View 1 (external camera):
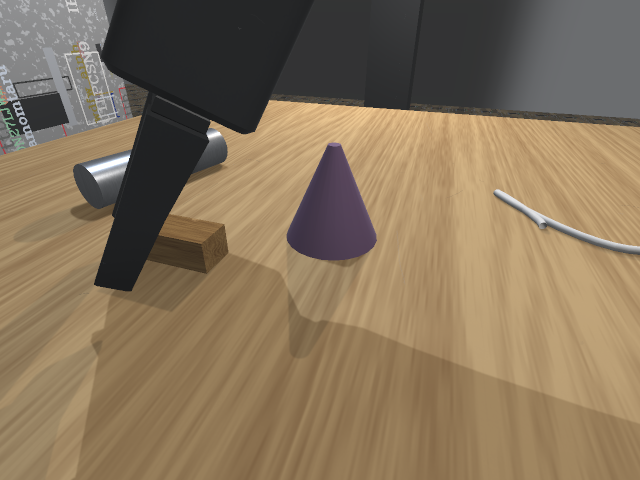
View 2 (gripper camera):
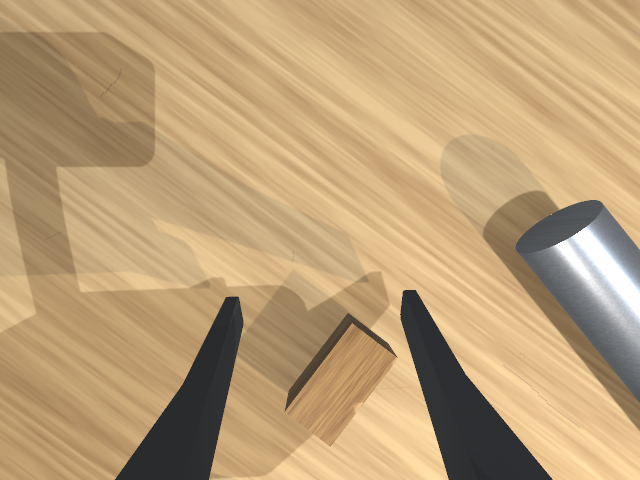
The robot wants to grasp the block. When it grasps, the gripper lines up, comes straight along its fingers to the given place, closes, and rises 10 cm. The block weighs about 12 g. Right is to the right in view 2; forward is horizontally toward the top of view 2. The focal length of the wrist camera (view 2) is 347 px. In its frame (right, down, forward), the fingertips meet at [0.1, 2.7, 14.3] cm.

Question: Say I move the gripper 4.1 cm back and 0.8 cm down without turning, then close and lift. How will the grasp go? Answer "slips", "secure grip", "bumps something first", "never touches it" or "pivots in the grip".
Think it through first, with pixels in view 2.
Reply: Open fingertips: [246, 400] and [397, 394]
Their height above the table: 0.8 cm
Way in: clear.
The fingers overlap it by 1.7 cm from their tips.
Width at the pads: 3.4 cm
Once gripped, the pads press on it about 10° from head-on.
Weight: about 12 g
Center of mass: [339, 375]
The pads can hold that.
Answer: secure grip
